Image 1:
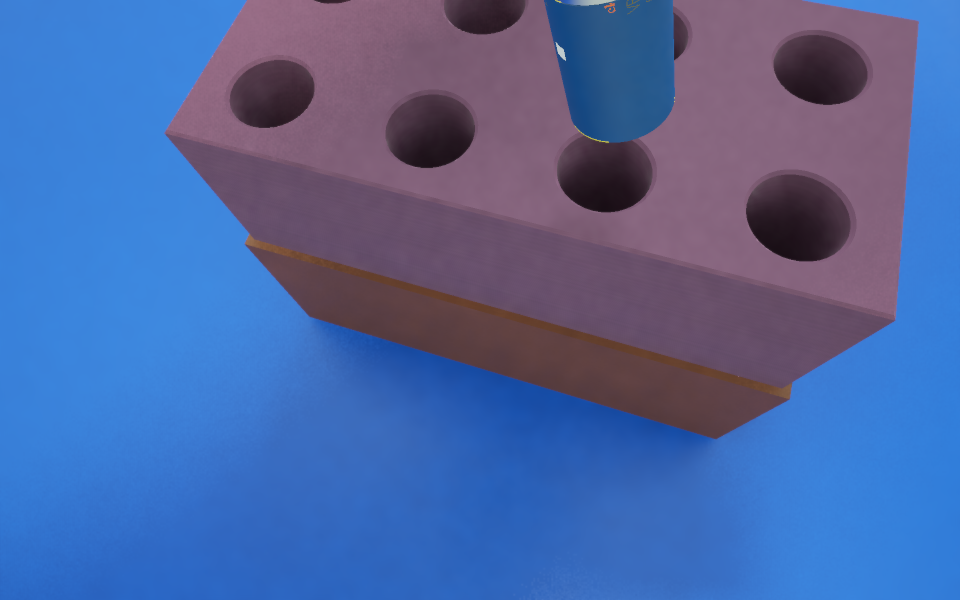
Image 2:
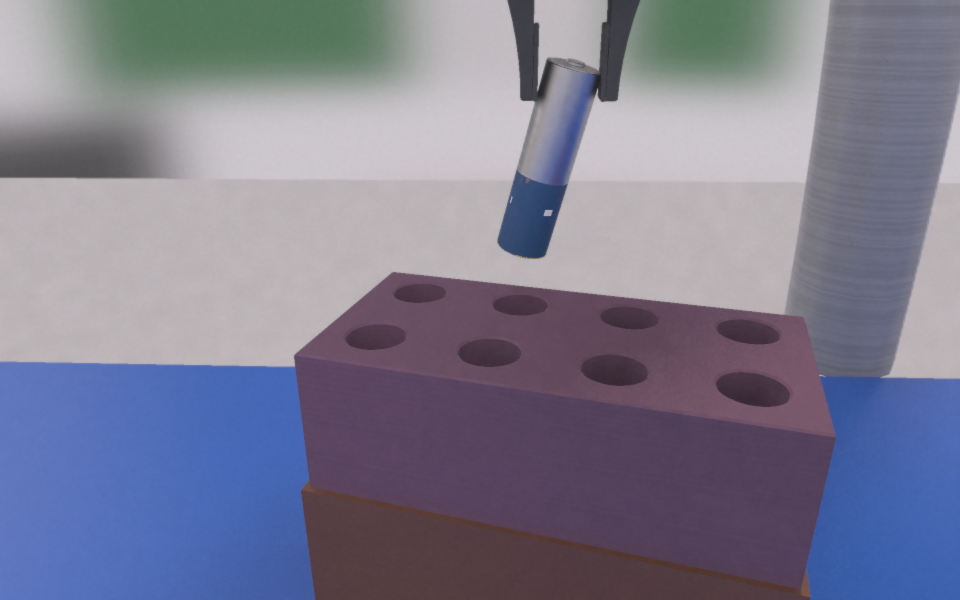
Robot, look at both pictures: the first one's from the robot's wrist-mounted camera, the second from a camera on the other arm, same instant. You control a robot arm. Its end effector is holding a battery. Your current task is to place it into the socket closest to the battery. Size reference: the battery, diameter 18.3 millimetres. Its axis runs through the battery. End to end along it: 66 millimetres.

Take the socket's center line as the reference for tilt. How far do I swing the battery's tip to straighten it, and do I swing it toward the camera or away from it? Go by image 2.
4°, toward the camera

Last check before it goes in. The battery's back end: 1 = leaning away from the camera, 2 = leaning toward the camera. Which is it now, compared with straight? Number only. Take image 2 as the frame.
2

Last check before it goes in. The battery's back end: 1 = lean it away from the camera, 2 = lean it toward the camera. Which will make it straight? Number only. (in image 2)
1

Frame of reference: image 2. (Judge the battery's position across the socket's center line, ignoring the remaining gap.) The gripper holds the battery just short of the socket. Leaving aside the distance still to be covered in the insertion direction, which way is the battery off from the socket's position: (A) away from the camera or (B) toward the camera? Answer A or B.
A

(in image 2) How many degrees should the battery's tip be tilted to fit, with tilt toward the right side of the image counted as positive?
14°

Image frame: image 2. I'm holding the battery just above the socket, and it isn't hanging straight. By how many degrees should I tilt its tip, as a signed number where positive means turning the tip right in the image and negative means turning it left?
14°

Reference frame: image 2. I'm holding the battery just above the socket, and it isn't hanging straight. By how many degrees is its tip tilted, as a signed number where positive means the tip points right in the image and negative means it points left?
-14°
